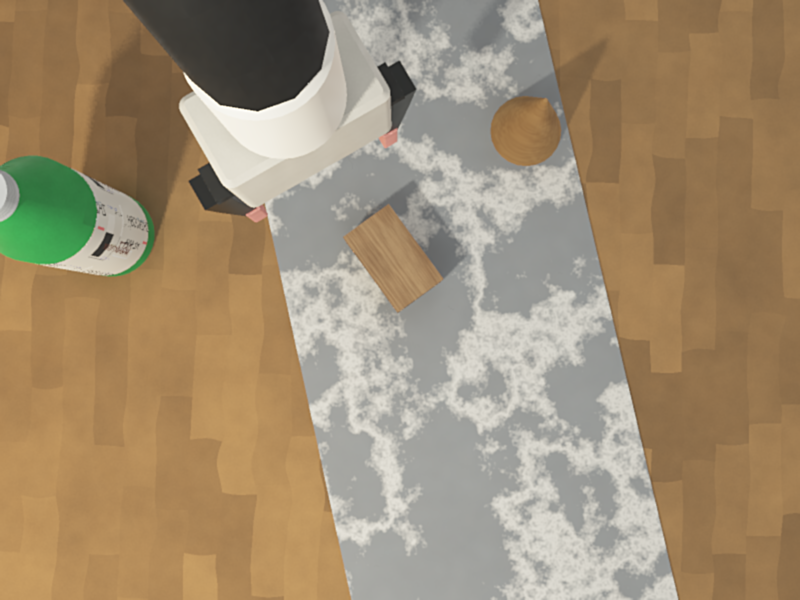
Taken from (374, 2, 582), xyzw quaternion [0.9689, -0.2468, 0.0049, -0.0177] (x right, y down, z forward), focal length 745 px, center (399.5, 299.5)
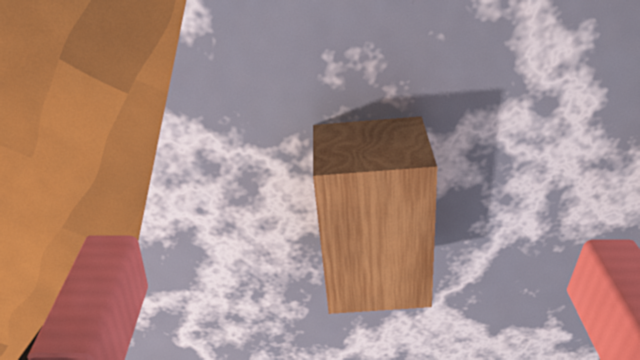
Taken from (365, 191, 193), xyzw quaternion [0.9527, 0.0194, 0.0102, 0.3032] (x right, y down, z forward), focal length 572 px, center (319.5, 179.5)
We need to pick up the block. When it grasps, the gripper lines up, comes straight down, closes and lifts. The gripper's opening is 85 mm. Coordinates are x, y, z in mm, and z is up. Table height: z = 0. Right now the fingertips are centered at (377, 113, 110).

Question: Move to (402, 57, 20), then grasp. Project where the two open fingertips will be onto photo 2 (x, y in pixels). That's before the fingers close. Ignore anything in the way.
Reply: (285, 207) and (506, 209)

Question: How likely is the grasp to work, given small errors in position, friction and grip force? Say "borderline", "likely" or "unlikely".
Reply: likely
